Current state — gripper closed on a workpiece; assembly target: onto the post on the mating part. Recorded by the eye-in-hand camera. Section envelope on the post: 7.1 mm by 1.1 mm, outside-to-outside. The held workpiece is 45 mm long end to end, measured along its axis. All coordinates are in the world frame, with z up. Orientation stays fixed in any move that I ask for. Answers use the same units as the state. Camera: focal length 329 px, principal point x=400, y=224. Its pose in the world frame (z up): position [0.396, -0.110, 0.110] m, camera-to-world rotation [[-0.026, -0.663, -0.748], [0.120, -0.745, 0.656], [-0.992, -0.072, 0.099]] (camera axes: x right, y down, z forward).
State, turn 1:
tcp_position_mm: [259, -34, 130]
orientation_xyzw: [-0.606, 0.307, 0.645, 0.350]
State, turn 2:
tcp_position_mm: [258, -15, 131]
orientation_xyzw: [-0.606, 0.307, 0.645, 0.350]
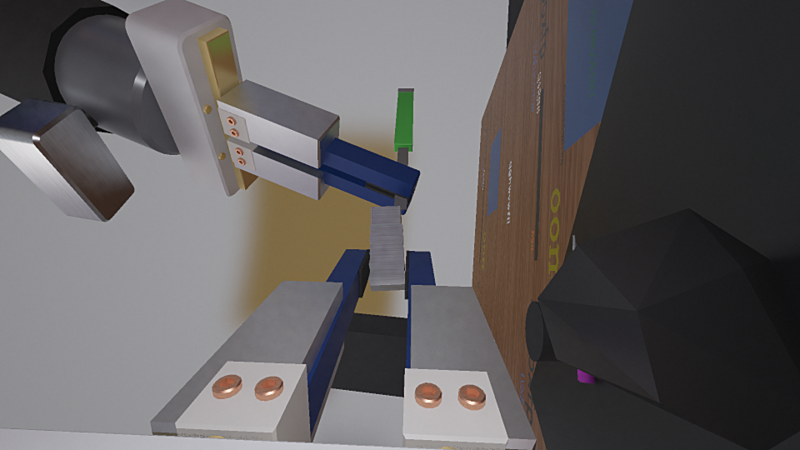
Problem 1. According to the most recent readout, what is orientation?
[-0.606, 0.307, 0.645, 0.350]

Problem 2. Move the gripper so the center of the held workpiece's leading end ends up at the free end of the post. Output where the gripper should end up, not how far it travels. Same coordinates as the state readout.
[258, -12, 123]

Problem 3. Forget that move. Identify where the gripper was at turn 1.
[259, -34, 130]
